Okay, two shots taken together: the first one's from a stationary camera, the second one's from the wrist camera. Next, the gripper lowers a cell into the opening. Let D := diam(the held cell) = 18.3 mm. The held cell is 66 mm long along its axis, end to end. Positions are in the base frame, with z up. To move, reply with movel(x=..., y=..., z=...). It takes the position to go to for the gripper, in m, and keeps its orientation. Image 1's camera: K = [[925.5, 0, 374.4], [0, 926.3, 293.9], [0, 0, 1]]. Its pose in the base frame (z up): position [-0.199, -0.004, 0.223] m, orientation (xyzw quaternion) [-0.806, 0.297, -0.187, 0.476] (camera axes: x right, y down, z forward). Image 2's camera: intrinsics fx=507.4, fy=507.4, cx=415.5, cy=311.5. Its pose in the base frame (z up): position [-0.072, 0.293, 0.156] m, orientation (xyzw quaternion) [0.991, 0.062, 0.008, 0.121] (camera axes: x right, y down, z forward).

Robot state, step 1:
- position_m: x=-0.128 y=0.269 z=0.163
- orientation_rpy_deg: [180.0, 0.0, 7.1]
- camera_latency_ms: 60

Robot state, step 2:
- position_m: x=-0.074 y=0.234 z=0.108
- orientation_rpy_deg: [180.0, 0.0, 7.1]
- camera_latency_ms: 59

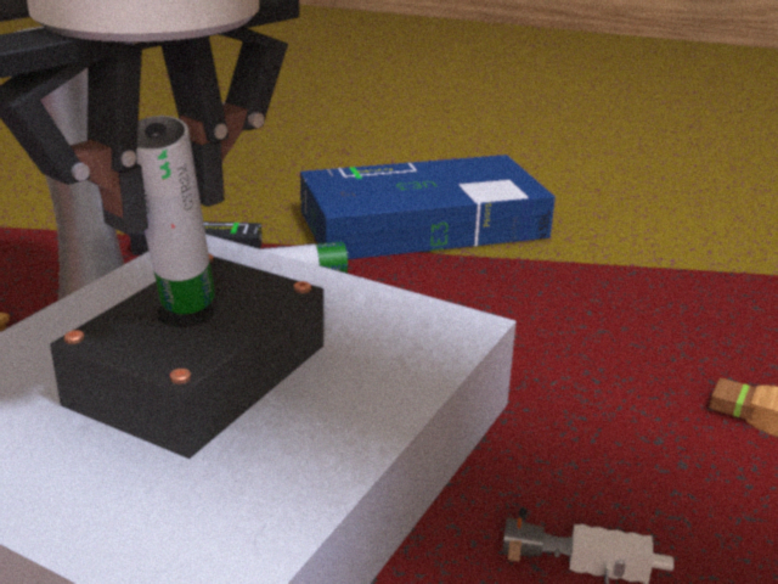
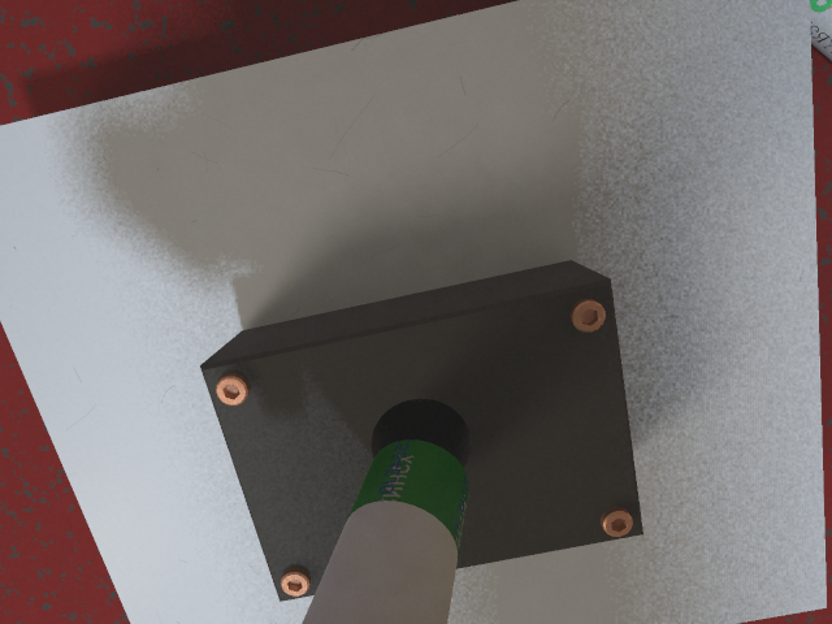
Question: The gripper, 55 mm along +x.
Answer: movel(x=-0.019, y=0.234, z=0.108)
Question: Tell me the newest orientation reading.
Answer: [180.0, 0.0, 7.1]
